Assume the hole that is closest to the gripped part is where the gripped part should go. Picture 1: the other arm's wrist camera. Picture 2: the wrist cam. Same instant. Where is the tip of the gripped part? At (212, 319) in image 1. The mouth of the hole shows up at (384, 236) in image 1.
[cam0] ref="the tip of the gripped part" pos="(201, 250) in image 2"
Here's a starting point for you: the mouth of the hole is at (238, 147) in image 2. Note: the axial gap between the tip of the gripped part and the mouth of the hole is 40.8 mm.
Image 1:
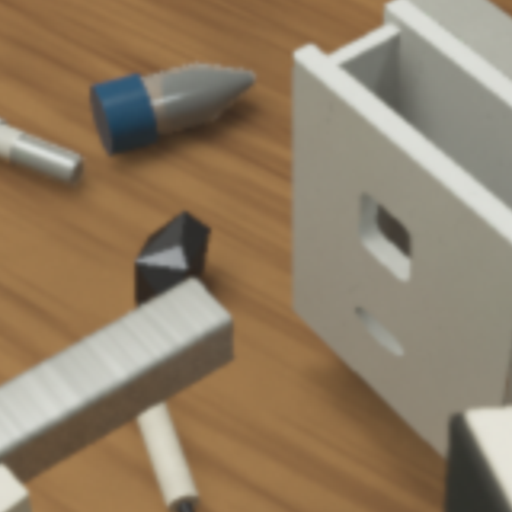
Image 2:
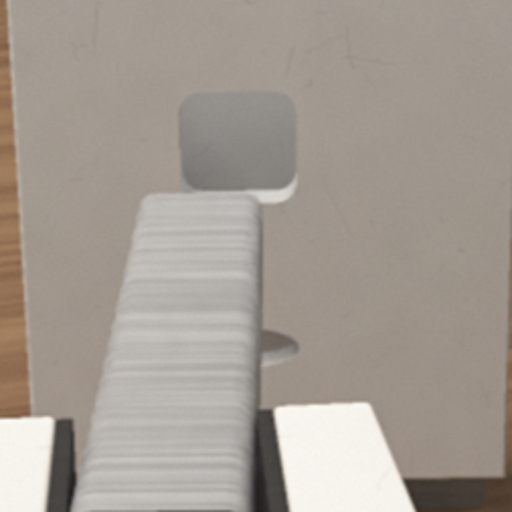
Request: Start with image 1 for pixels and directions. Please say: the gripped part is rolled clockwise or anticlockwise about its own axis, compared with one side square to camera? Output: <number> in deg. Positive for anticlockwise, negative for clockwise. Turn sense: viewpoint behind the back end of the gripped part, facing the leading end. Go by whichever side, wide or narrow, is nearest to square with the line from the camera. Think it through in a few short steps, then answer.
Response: Across its leading end, its midline runs from (191, 297) to (233, 341)
Square to the camera, that would run from (194, 288) to (230, 350)
So it's rolled about 35° anticlockwise
Final answer: 35
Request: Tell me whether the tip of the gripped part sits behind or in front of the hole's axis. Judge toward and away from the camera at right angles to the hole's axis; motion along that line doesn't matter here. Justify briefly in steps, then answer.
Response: Image 1: leading end at (212, 319), hole at (384, 236)
Image 2: leading end at (201, 250), hole at (238, 147)
Let g be the gap along the axis, d the offset away from image 1's camera, and s the offset downward in image 1
s ≈ -3.2 mm
In image 1 it looks 36.7 mm out along the axis: 0.89 g + 0.46 d = 36.7
In image 2 it looks 12.1 mm out along the axis: 0.31 g + 0.83 d + 0.46 s = 12.1
Solving: g = 40.6 mm, d = 1.2 mm
Final answer: Behind
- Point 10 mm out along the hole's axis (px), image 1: (346, 259)
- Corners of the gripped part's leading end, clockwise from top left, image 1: (189, 274), (233, 318), (234, 364), (192, 320)
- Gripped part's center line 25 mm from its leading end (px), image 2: (190, 342)
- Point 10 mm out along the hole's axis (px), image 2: (236, 171)
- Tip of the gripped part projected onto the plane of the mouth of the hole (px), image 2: (214, 140)
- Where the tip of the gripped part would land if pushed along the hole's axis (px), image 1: (374, 224)
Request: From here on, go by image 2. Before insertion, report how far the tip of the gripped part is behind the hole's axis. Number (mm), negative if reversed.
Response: -0.7
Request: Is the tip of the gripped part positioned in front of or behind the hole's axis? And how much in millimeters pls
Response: In front, 0.7 mm
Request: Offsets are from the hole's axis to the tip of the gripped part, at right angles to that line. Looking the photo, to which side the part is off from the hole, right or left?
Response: Left
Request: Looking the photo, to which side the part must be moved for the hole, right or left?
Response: Right
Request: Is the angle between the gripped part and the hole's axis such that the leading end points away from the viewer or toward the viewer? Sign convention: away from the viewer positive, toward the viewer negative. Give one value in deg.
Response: 0
